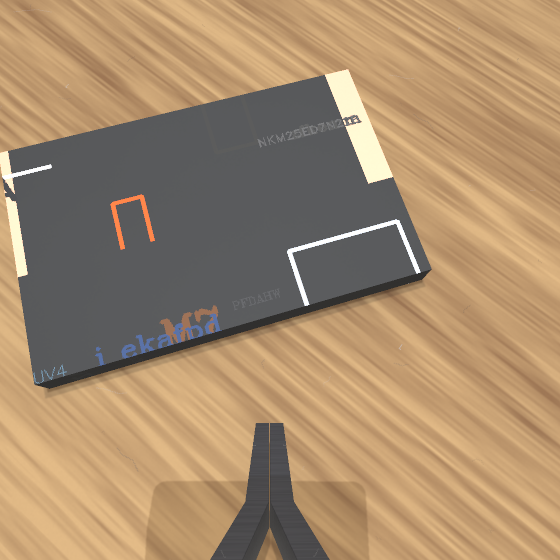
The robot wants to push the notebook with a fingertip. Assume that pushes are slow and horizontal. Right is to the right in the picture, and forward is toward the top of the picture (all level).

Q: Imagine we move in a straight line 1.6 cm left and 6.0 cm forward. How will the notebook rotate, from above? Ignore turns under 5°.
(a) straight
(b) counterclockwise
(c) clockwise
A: a
